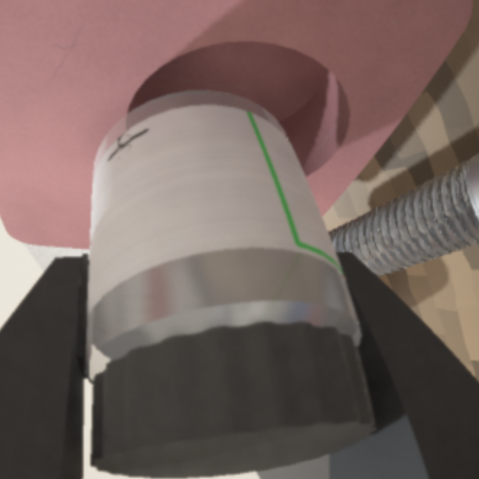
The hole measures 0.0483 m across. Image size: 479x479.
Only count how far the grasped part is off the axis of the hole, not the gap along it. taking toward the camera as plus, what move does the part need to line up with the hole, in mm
+5.2 mm

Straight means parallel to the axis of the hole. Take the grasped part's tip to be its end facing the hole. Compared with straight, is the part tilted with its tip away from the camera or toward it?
It's tilted with its tip away from the camera.

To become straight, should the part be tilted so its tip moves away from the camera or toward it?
It should be tilted so its tip moves toward the camera.

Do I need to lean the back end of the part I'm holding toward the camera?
No.

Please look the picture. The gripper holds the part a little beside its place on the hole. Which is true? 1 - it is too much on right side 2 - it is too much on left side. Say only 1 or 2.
2

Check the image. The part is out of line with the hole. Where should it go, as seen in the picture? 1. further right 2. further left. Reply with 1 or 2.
1

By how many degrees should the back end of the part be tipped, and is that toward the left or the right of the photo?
7°, toward the left.

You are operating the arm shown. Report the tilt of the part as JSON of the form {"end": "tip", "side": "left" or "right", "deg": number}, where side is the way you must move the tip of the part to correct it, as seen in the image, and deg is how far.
{"end": "tip", "side": "right", "deg": 7}
